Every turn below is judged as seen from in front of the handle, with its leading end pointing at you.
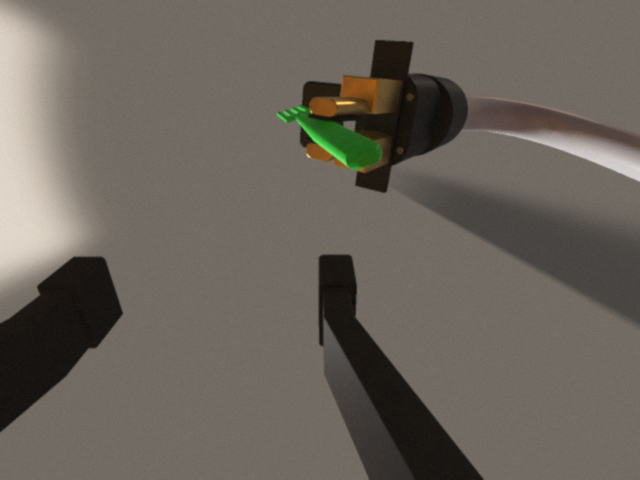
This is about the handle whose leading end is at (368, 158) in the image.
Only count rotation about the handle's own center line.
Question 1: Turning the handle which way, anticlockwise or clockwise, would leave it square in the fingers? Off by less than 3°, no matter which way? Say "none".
Clockwise
